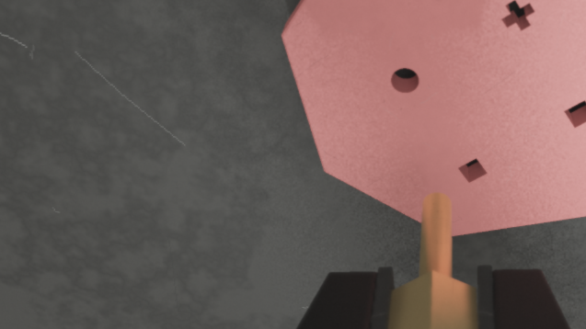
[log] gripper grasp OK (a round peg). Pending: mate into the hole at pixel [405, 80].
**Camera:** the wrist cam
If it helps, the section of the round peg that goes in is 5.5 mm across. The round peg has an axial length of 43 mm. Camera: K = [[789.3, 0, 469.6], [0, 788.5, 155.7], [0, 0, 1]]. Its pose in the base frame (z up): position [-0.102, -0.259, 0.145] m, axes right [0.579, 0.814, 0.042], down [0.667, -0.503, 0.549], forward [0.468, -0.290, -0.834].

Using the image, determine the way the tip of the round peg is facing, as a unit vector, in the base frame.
[0.05, -0.01, -1.00]

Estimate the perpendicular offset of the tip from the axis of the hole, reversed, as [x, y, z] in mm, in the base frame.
[-13.0, 1.6, 0.0]

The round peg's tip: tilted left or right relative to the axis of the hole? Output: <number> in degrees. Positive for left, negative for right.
-1.1

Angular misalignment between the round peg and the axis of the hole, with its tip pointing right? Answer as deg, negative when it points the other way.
1.1

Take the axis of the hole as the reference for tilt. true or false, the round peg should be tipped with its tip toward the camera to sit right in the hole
true

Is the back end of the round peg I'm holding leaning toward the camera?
Yes.

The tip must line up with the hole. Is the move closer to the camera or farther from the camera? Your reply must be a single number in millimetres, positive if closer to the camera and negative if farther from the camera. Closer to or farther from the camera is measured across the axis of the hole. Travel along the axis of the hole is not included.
11

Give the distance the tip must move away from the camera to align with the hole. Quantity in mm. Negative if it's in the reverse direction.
-11

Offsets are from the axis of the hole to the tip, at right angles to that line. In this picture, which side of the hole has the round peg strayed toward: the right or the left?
It has strayed toward the right.

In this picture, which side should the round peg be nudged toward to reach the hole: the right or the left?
It should be nudged toward the left.
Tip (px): (437, 204)
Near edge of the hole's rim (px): (405, 68)
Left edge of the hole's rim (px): (391, 80)
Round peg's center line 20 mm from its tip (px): (435, 272)
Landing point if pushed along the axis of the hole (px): (436, 126)
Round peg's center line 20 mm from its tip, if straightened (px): (437, 276)
